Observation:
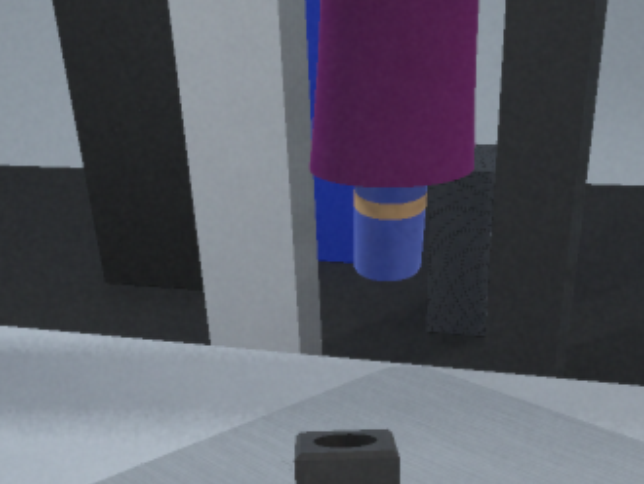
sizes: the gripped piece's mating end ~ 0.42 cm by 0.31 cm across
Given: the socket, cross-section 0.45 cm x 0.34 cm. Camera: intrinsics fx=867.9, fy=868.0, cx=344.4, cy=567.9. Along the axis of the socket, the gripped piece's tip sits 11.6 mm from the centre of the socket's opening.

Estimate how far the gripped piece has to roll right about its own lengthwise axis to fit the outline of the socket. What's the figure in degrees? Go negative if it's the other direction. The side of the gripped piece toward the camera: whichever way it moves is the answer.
0
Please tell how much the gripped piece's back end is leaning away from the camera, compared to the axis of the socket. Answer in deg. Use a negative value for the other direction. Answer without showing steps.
-30
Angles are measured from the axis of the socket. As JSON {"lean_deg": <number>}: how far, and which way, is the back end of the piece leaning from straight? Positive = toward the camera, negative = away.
{"lean_deg": 30}
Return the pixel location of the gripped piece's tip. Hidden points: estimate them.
(387, 266)
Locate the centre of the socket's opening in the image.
(345, 440)
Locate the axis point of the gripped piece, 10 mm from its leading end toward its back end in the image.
(395, 105)
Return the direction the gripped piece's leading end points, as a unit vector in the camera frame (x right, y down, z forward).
[0.00, 0.58, 0.81]
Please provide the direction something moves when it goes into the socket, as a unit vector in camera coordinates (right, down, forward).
[0.03, 0.91, 0.42]
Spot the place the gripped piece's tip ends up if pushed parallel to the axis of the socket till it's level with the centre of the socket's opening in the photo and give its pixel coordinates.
(388, 444)
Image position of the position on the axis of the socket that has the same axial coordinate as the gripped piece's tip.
(340, 265)
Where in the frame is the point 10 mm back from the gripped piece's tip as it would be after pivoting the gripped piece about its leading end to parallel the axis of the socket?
(386, 85)
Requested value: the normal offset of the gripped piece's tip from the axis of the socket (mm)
3 mm
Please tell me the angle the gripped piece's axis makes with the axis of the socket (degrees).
30 degrees
